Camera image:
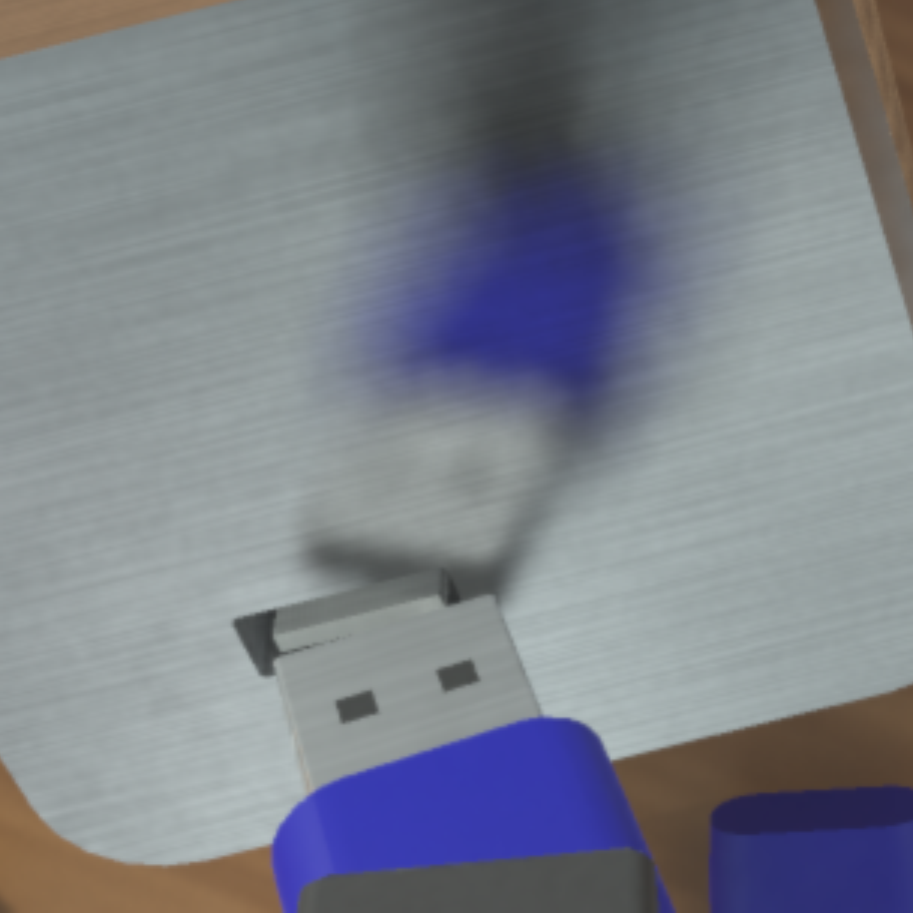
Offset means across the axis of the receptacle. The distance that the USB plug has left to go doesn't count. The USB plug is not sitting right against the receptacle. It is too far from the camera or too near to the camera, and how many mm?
Too near to the camera, by 1.0 mm.
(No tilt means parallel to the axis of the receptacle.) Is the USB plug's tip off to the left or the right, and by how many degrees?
The left, 16°
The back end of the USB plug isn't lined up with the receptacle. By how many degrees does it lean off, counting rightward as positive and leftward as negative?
+16°
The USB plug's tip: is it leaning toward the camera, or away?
away
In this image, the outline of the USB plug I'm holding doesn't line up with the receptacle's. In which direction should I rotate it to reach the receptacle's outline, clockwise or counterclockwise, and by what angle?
Counterclockwise, 12°.
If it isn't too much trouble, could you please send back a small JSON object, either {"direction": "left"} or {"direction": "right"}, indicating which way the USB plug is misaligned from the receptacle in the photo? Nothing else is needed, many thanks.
{"direction": "right"}
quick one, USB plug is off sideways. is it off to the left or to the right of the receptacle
to the right
